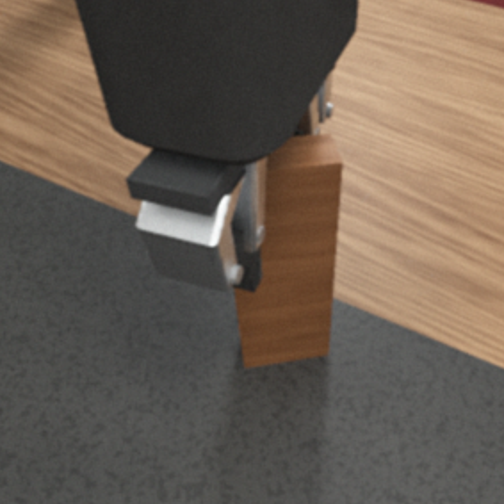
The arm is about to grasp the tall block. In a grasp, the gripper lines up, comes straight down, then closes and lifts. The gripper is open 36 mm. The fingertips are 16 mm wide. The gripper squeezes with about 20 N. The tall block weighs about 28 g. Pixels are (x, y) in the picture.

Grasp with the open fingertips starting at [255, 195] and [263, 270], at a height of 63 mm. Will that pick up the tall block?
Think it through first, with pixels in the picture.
Way in: clear.
The fingers overlap it by 29 mm from their tips.
Width at the pads: 15 mm
Once gripped, the pads press on it head-on.
Weight: about 28 g
Center of mass: [281, 267], 7 mm horizontally from the middle of where it's gripped
The pads can hold that.
Answer: Yes.
